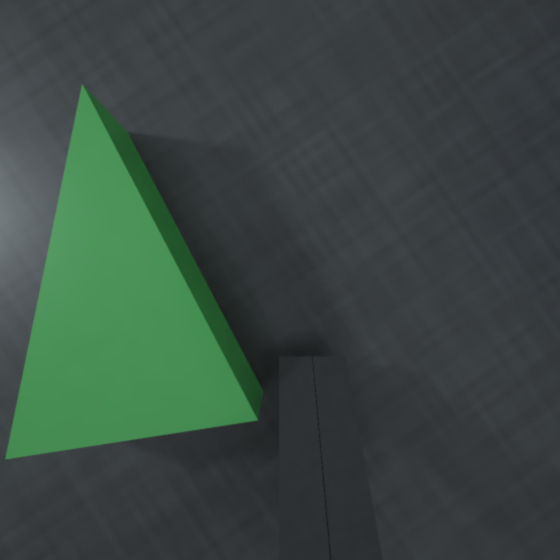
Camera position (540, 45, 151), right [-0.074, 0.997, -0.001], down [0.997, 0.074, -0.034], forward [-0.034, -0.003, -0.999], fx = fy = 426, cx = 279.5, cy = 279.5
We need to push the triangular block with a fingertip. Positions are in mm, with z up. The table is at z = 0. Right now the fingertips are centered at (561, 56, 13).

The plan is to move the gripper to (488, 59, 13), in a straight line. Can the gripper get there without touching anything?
Yes.

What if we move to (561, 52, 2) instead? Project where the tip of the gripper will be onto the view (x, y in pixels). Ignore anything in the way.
(297, 357)

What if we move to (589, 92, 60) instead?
(486, 542)
